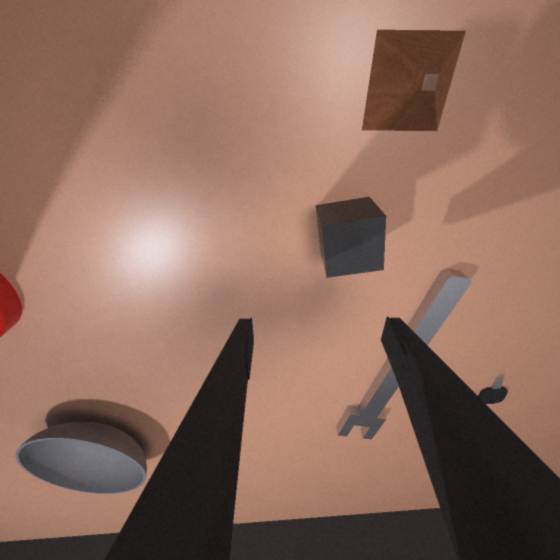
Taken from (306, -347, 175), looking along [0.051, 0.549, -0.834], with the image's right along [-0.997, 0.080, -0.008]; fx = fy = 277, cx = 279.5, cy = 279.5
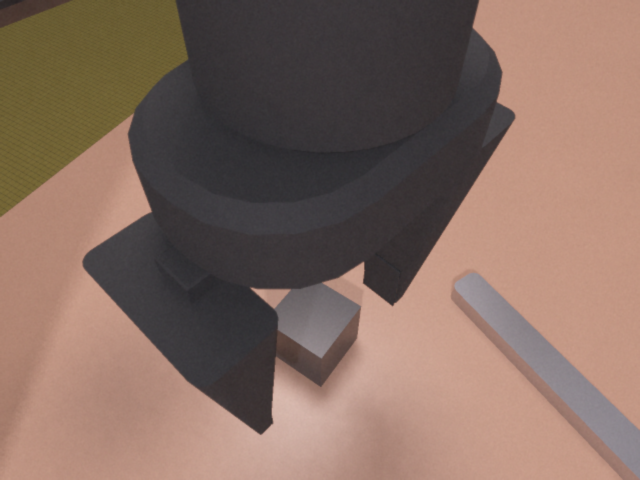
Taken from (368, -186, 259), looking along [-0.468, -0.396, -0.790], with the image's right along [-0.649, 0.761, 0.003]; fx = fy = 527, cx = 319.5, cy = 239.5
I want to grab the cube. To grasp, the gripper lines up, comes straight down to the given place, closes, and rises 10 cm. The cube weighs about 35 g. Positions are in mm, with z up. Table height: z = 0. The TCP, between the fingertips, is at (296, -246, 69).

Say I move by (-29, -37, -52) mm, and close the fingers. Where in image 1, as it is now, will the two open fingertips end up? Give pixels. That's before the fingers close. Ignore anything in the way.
(301, 219) and (414, 217)

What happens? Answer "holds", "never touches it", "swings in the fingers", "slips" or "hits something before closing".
holds

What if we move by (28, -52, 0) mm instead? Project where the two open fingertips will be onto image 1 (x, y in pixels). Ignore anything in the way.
(170, 242) and (329, 240)

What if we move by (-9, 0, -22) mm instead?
(272, 302) and (387, 301)
